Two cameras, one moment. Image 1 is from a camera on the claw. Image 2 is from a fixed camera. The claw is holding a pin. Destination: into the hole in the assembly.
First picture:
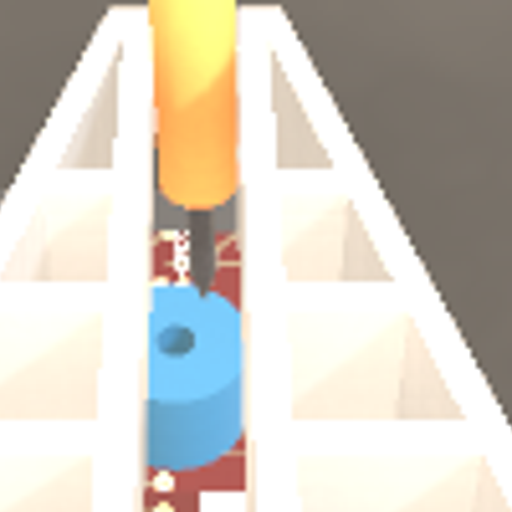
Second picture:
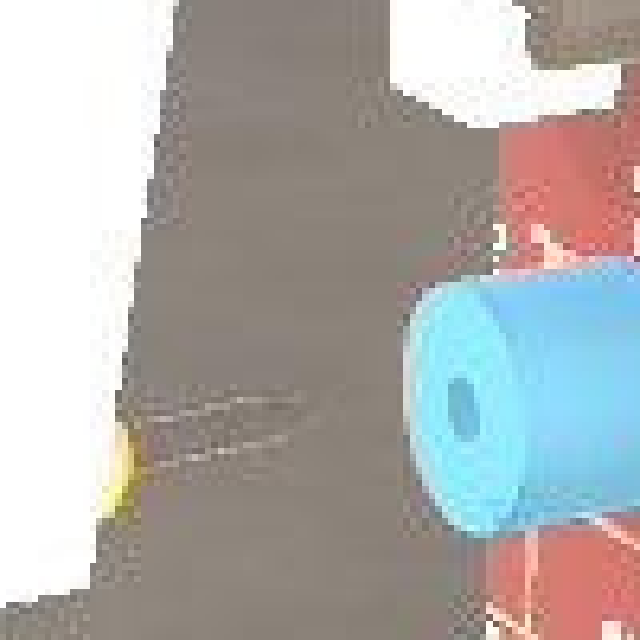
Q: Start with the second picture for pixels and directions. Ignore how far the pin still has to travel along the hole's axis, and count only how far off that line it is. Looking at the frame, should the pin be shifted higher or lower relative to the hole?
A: Lower

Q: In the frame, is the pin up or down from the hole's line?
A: It's up from the line in the frame.

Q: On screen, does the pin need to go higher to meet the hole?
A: No

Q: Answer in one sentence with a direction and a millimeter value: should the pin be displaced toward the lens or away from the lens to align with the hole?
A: It should be displaced 2 mm toward the lens.
